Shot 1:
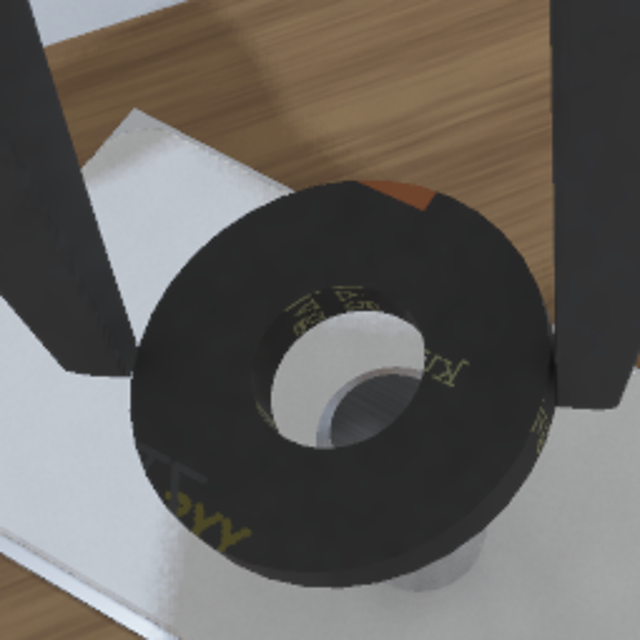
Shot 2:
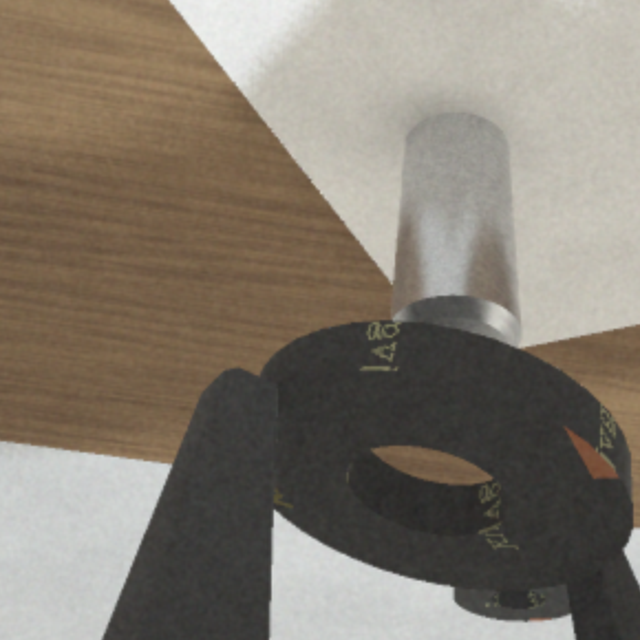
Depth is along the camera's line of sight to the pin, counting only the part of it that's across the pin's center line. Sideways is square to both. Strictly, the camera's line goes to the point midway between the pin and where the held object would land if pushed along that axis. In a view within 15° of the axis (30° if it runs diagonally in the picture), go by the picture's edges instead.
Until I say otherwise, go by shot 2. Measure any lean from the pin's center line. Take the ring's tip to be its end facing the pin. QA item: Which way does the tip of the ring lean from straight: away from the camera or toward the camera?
The tip leans 4° away from the camera.
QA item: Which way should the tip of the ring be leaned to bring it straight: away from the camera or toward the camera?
The tip should be leaned 4° toward the camera.
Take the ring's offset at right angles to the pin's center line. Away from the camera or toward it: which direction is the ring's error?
Toward the camera.
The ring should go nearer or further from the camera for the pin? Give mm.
Further, 0.7 mm.
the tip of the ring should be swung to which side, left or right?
left
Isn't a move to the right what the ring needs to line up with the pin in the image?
Yes
